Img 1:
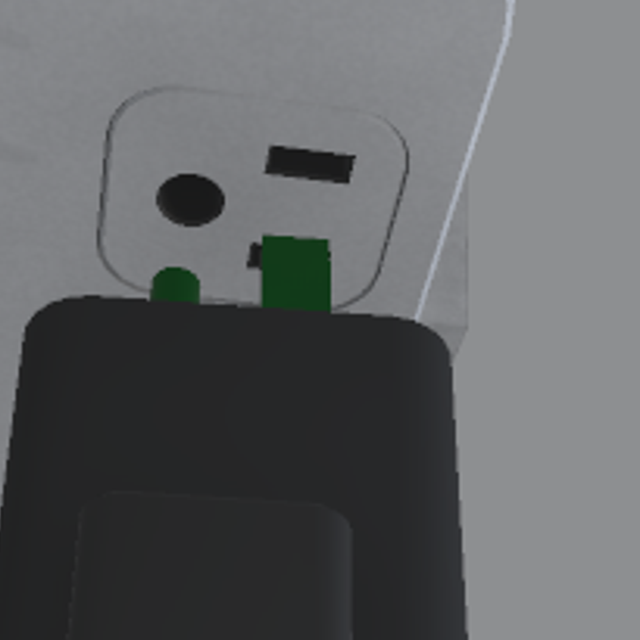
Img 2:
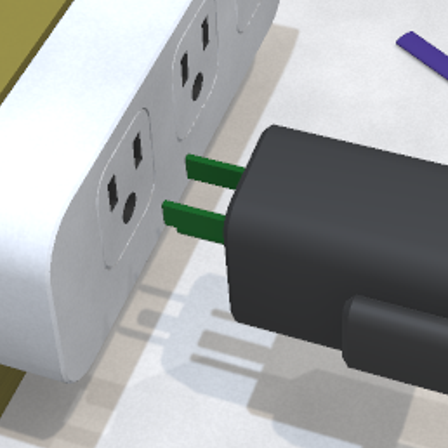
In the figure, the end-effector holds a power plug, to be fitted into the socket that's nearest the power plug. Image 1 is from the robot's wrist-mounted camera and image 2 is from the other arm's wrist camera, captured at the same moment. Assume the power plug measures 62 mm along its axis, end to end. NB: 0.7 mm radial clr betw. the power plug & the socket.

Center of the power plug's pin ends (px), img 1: [236, 285]
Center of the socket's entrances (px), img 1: [248, 207]
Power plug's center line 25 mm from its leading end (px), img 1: [228, 486]
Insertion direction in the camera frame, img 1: [0.03, -0.84, 0.55]
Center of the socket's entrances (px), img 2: [127, 188]
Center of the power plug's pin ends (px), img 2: [177, 204]
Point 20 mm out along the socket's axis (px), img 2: [217, 211]
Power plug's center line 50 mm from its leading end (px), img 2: [411, 263]
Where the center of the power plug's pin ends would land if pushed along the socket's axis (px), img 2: [127, 191]
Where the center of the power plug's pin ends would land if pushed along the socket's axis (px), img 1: [239, 207]
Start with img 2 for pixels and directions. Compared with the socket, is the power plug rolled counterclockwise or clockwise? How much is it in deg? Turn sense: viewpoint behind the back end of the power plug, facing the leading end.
Counterclockwise, 3.9°
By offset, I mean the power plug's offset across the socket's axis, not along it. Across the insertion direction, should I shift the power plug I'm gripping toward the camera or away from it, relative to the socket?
I should shift it toward the camera.
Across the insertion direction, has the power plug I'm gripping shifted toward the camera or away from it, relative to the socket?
It has shifted away from the camera.
